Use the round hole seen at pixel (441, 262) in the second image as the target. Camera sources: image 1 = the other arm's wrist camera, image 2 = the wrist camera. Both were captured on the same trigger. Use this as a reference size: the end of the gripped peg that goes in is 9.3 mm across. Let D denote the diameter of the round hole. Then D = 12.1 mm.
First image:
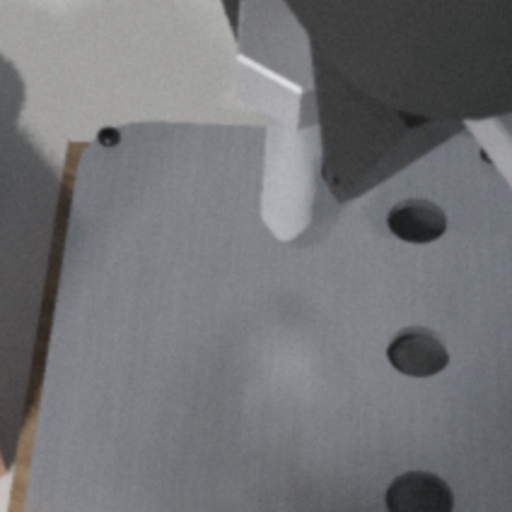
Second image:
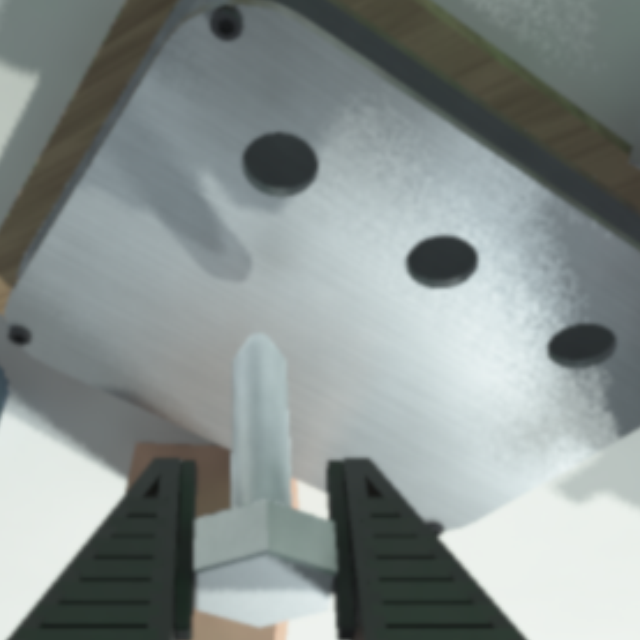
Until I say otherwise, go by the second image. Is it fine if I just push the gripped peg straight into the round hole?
Not yet. Tilt the gripped peg's rear end 6.7° left, pivoting on its tip. Shift the gripped peg 30.1 mm right and 10.7 mm towards the camera. Then guide it straight in.
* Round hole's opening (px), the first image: (418, 351)
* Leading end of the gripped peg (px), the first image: (284, 232)
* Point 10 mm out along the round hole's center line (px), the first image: (423, 317)
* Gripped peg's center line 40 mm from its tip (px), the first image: (299, 76)
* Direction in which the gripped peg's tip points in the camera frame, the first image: [-0.09, 0.37, 0.92]
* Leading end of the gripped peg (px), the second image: (258, 340)
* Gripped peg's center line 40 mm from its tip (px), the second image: (262, 538)
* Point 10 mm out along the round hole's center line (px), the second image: (442, 305)
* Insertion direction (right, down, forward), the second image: [0.12, -0.80, 0.59]
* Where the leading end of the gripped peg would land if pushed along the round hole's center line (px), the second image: (264, 300)
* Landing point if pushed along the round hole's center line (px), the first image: (284, 268)

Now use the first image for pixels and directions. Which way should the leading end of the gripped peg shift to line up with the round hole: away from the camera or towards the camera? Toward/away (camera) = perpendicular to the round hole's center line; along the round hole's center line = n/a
Towards

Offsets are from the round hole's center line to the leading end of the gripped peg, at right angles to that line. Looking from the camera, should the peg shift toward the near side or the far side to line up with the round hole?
Near side

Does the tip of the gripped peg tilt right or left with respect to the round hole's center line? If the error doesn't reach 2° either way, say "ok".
Left

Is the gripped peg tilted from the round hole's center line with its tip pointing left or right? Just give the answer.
Left
